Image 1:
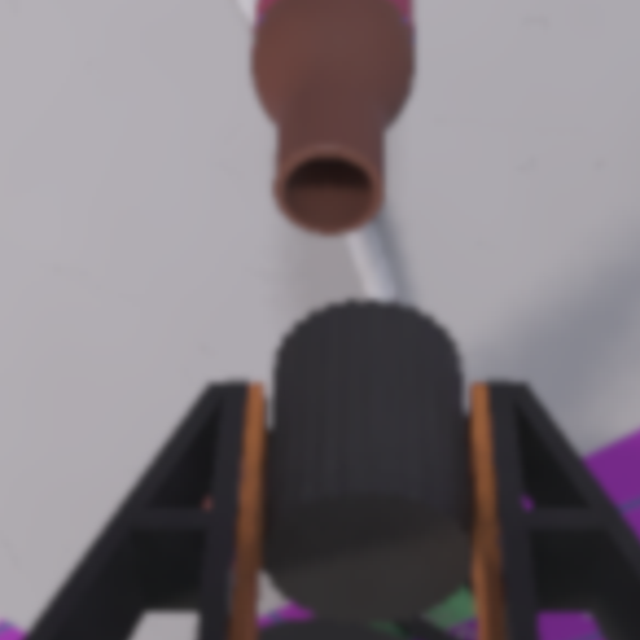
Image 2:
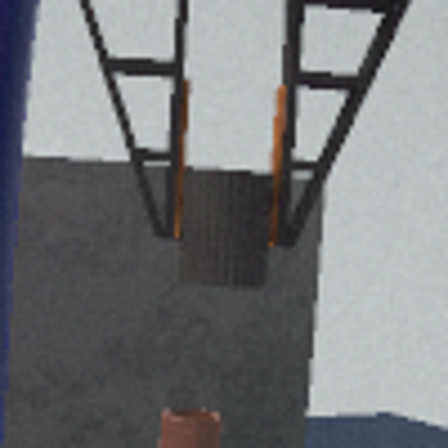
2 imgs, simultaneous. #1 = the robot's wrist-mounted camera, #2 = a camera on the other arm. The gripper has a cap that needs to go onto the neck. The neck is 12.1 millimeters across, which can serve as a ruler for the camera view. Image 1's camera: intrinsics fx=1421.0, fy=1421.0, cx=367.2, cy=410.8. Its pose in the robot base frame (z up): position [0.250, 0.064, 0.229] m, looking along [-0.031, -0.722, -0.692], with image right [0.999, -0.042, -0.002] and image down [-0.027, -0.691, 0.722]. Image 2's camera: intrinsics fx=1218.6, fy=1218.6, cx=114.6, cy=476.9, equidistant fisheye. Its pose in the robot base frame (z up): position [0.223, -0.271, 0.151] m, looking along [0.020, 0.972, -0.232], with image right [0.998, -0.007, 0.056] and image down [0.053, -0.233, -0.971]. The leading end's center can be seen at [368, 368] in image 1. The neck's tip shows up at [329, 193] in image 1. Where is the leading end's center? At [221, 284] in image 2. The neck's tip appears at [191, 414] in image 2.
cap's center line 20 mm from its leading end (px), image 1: [367, 535]
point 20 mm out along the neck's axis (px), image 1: [324, 320]
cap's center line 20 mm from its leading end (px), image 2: [228, 184]
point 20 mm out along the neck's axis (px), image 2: [198, 315]
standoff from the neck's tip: 27 mm
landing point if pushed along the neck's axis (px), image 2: [212, 415]
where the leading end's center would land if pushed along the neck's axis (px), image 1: [368, 192]
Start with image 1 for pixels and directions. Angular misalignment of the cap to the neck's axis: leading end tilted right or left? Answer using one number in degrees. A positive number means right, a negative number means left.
0
